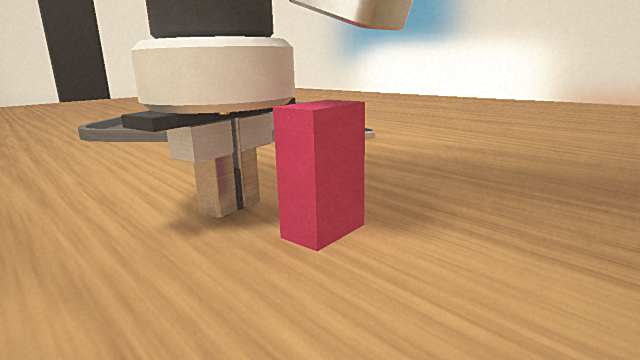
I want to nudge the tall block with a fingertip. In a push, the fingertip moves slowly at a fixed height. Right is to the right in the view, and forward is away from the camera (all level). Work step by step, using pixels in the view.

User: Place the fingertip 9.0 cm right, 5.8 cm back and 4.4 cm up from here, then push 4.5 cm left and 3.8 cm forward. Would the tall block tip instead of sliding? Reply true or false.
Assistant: Center of mass: (322, 170)
Path: (427, 145) to (308, 130)
The push is 4.9 cm up, and the edge of the base is 1.1 cm past the center of mass.
Tipping takes table friction over about 0.2, and most tables have more.
Answer: true
